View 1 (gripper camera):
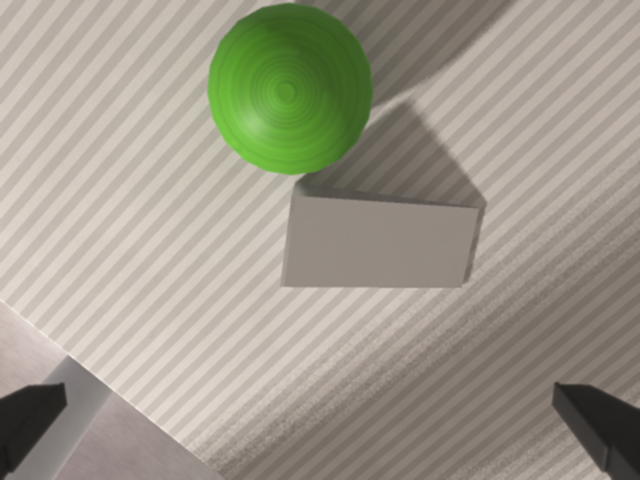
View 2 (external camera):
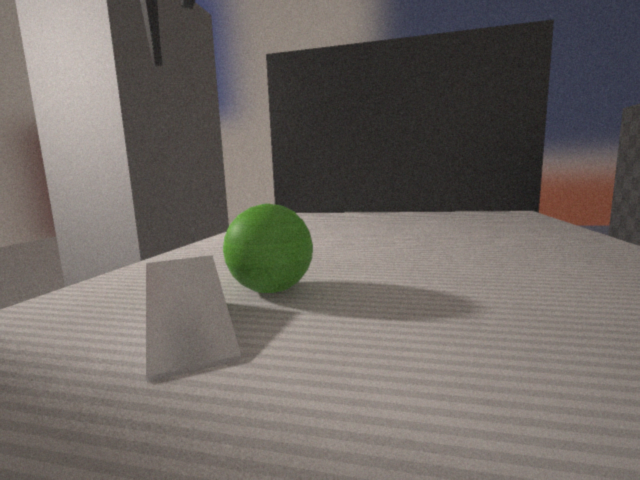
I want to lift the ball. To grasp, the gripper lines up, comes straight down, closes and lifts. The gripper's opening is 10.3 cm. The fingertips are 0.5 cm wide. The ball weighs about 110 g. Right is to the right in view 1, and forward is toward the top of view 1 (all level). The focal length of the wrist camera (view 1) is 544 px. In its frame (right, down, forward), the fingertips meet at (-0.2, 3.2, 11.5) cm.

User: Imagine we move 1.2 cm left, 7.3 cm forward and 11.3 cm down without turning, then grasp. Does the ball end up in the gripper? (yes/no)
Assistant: no
